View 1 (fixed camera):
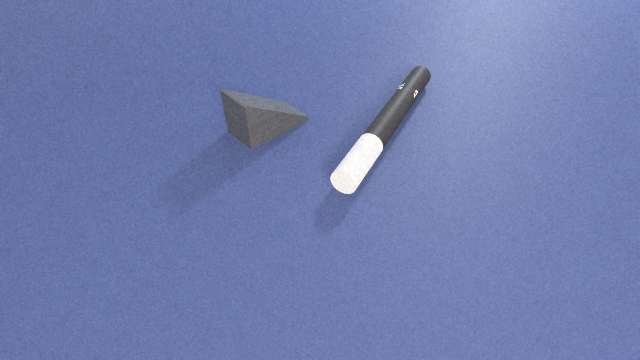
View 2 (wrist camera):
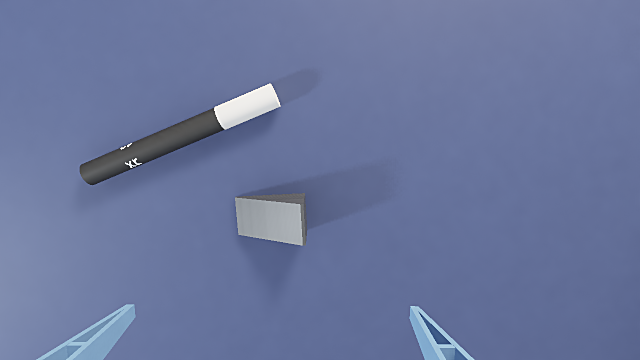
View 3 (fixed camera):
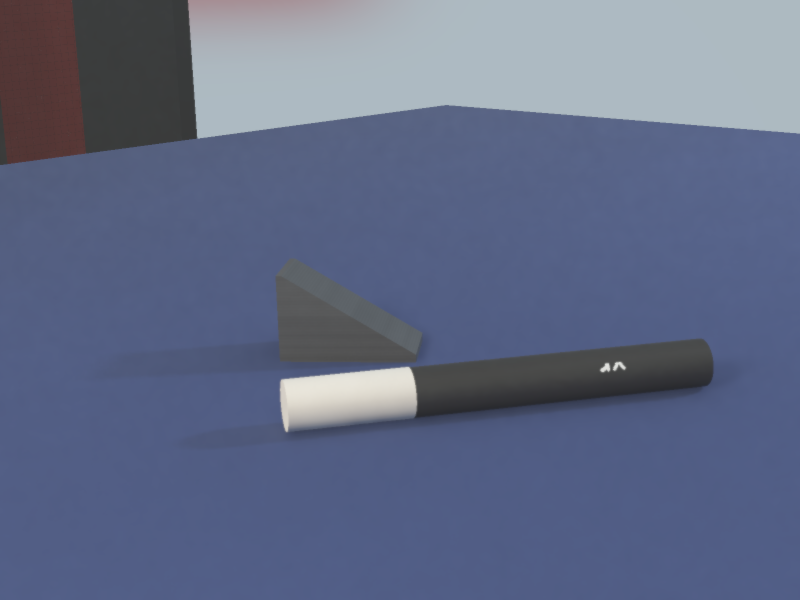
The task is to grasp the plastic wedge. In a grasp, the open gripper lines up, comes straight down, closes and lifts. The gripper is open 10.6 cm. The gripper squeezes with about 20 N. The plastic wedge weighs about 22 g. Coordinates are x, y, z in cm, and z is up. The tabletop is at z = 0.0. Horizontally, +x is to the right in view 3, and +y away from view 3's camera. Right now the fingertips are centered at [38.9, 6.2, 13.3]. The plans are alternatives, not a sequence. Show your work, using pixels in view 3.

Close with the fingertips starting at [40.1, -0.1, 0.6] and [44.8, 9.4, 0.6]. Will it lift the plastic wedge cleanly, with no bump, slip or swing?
Open fingertips: [333, 386] and [464, 306]
Their height above the table: 0.6 cm
Way in: clear.
The fingers overlap it by 0.2 cm from their tips.
They meet a corner or a slope.
That's too steep for friction to hold.
Answer: No.

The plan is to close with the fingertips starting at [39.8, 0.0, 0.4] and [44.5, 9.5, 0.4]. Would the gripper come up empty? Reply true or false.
Open fingertips: [325, 391] and [457, 310]
Their height above the table: 0.4 cm
Way in: clear.
The fingers overlap it by 0.6 cm from their tips.
They meet a corner or a slope.
That's too steep for friction to hold.
Answer: true
